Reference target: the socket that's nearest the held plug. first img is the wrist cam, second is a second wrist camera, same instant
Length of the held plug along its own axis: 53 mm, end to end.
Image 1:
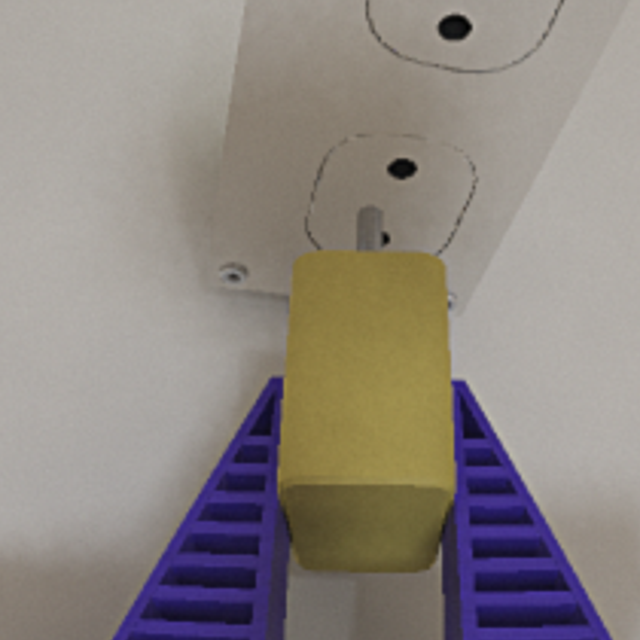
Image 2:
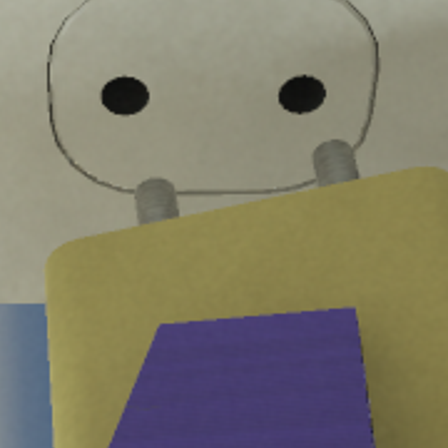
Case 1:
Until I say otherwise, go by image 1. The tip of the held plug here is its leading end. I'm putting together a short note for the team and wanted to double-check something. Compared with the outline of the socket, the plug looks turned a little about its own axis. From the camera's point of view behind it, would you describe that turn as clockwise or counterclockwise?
Counterclockwise

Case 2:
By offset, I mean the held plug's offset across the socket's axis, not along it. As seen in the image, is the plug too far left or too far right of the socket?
Too far left

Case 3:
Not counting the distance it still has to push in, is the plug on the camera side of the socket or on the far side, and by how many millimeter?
On the far side, 2 mm.

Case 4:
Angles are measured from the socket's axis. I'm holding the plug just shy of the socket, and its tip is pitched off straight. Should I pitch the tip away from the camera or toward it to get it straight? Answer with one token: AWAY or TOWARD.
AWAY

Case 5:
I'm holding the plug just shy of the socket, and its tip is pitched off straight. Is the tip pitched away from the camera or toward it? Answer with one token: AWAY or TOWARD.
TOWARD
